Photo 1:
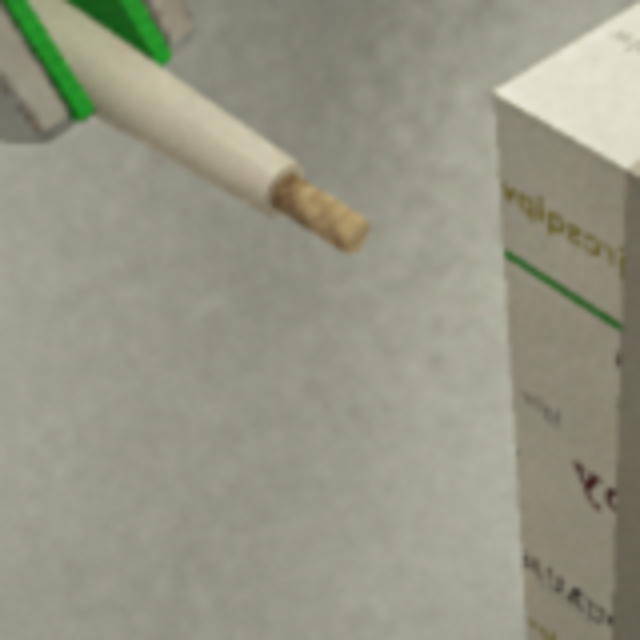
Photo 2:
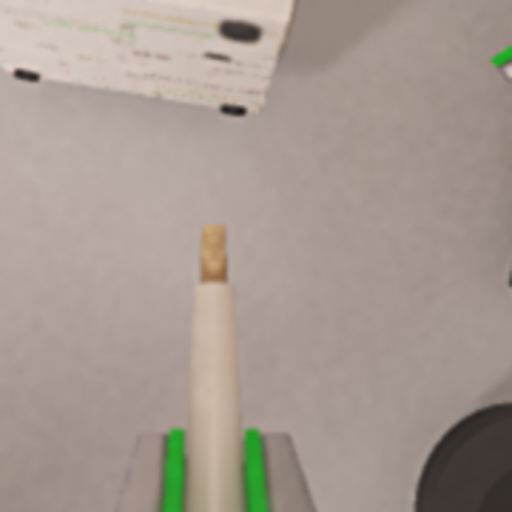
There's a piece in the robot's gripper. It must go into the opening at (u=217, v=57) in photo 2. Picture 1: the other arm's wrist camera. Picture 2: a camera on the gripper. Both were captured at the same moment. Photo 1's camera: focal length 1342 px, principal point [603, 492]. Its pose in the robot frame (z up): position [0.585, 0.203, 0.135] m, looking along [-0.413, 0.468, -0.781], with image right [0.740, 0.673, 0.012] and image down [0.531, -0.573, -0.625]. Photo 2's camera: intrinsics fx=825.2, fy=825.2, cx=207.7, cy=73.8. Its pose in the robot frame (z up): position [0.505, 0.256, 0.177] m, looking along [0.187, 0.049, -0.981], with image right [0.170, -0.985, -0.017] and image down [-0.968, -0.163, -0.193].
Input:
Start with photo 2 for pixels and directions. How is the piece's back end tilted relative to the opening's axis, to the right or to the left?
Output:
Right
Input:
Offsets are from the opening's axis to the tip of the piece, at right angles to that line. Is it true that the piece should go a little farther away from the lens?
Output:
No
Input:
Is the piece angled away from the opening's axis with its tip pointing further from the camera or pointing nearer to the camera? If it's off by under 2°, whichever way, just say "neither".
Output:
Further
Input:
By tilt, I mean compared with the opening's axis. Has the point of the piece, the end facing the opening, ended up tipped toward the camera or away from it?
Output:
Away from it
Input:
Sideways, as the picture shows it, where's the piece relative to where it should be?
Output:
Too far right
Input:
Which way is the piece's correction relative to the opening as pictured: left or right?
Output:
Left
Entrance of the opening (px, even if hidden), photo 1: [580, 314]
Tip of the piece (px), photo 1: [358, 237]
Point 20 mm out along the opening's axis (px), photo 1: [414, 206]
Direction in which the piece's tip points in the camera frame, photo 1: [0.83, 0.54, -0.17]
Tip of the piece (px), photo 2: [213, 226]
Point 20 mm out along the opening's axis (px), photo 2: [194, 192]
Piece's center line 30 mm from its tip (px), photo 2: [214, 453]
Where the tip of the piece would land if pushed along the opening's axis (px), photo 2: [240, 66]
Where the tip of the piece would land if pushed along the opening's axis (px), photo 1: [551, 369]
